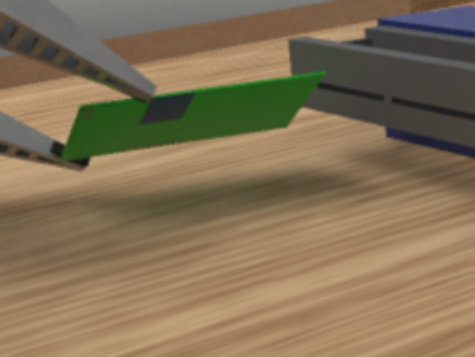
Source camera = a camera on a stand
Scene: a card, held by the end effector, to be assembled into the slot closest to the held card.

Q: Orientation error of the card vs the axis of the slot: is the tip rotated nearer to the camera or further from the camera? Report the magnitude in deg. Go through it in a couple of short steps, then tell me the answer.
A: Tip at [305, 100]
50 mm back along its center line: [171, 120]
If it were straight, that would be at [179, 122]
The difference has a component of 9.3 px further from the camera
At about 1.17 px/mm, that's 9.3 / 1.17 = 7.9 mm
Its rear end leans asin(7.9 / 50) = 9° that way, so its tip points nearer to the camera
Answer: Nearer, 9 degrees

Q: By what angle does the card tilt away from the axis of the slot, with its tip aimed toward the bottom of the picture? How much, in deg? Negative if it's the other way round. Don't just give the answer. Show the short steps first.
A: Tip at [305, 100]
50 mm back along its center line: [171, 120]
If it were straight, that would be at [179, 122]
The difference has a component of 3.5 px toward the top of the picture
At about 2.91 px/mm, that's 3.5 / 2.91 = 1.2 mm
Its rear end leans asin(1.2 / 50) = 1° that way, so its tip points toward the bottom of the picture
Answer: 1

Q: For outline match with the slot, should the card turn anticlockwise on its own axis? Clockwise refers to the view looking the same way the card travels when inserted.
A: No

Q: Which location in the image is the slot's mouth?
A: [344, 90]

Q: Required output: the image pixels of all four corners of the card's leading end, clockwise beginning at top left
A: [324, 72], [325, 75], [288, 126], [287, 124]

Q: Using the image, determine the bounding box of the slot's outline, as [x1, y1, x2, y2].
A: [306, 79, 384, 102]

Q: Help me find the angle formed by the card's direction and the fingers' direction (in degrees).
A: 32 degrees

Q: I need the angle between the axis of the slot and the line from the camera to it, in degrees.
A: 60 degrees

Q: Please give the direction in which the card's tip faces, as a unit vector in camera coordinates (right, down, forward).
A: [0.90, -0.18, 0.39]

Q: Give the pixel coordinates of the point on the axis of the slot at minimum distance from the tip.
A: [304, 97]

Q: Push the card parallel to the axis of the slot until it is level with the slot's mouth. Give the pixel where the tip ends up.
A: [344, 94]
